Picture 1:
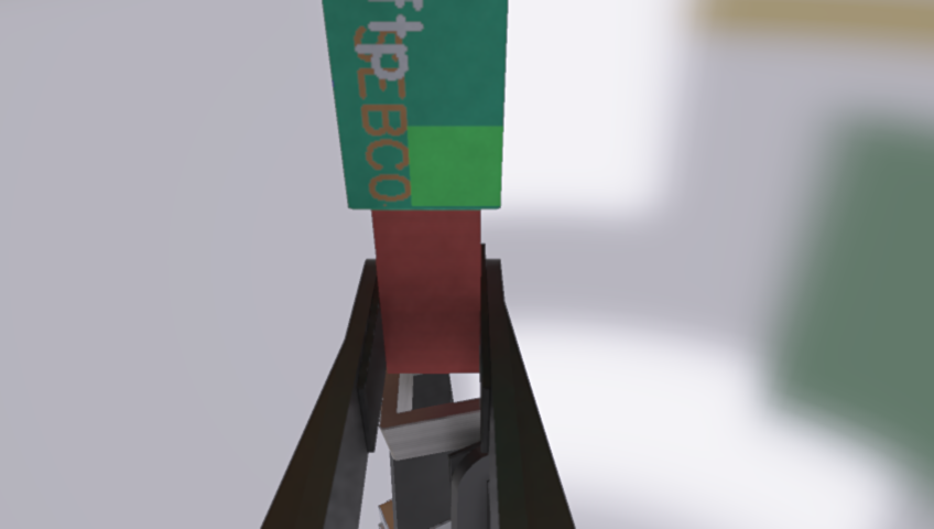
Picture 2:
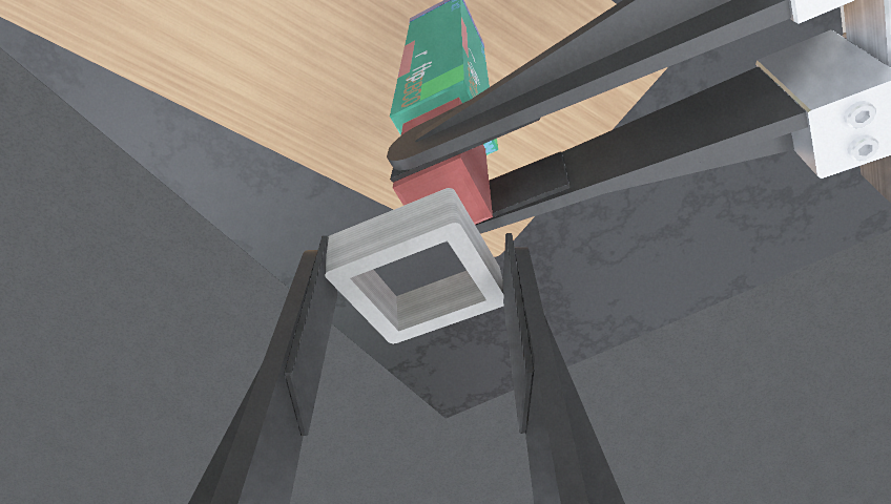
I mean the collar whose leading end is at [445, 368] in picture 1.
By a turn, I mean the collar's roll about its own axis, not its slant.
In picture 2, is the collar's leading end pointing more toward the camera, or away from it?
away
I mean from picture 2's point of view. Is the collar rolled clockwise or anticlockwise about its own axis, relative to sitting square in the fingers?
anticlockwise
